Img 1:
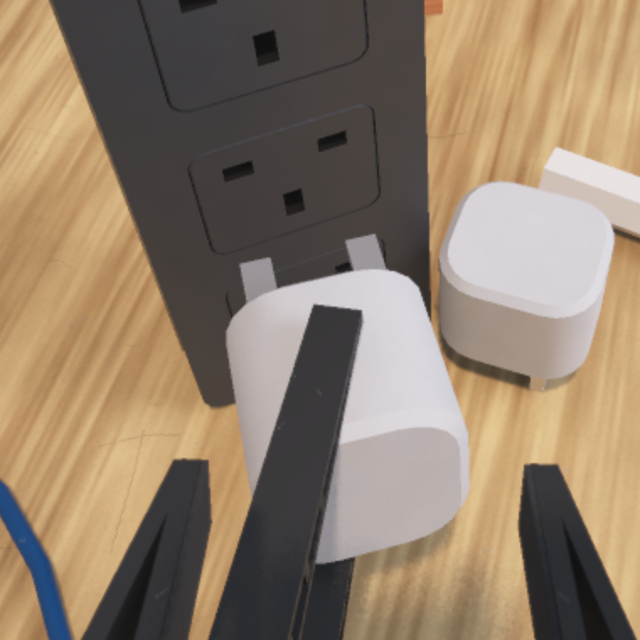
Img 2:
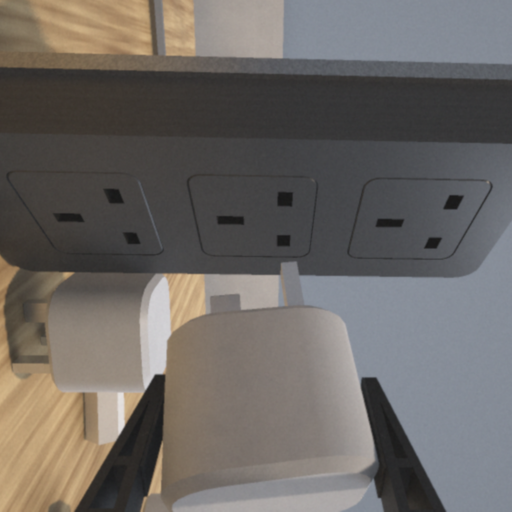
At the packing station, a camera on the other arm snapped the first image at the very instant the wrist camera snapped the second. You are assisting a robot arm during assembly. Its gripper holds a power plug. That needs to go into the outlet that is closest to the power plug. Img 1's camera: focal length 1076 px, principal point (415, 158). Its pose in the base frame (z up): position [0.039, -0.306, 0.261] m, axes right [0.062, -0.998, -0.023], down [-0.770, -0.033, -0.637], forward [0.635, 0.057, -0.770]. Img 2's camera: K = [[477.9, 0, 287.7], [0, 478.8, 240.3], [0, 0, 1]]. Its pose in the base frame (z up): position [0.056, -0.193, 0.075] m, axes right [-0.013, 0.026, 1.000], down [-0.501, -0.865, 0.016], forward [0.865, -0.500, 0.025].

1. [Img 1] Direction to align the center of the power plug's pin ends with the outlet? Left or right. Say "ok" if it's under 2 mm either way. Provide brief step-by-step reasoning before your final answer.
Leading end at (313, 283), outlet at (290, 182)
Gap along the axis ≈ 28.7 mm
Pushed straight in, it lands at (273, 186)
Its miss has a component of 17.0 px left
Scale that way ≈ 4.39 px/mm
Offset = 17.0 / 4.39 = 3.9 mm
Answer: right
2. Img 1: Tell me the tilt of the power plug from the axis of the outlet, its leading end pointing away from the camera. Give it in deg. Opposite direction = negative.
+8
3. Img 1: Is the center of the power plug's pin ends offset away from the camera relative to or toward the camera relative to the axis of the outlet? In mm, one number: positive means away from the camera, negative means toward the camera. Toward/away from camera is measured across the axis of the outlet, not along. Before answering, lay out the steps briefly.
Img 1: leading end at (313, 283), outlet at (290, 182)
Img 2: leading end at (252, 295), outlet at (254, 220)
Let g be the gap along the axis, d the offset away from img 1's camera, and s the offset to the right in img 1
s ≈ -3.9 mm
In img 1 it looks 21.7 mm out along the axis: 0.78 g + 0.62 d + 0.01 s = 21.7
In img 2 it looks 0.5 mm across the axis (right is positive): -0.98 d + 0.19 s = 0.5
Solving: g = 28.9 mm, d = -1.3 mm
Answer: -1.3
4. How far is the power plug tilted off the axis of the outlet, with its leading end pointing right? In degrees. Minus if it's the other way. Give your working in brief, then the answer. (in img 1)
Leading end at (313, 283)
50 mm back along its center line: (364, 488)
If it were straight, that would be at (400, 492)
The difference has a component of 30.8 px left
At about 5.54 px/mm, that's 30.8 / 5.54 = 5.6 mm
Its rear end leans asin(5.6 / 50) = 6° that way, so its leading end points right
Answer: +6
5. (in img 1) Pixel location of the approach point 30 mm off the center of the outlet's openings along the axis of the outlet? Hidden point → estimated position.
(334, 283)
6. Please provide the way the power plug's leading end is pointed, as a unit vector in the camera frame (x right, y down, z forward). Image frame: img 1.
[-0.25, -0.66, 0.71]
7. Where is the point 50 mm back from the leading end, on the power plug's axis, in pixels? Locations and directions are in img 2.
(272, 493)
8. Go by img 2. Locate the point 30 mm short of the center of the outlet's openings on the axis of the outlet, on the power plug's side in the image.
(250, 306)
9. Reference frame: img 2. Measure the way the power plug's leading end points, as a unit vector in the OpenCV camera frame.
[-0.13, -0.74, 0.66]
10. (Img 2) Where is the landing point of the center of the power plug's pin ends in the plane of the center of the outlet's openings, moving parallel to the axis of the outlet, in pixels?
(256, 213)
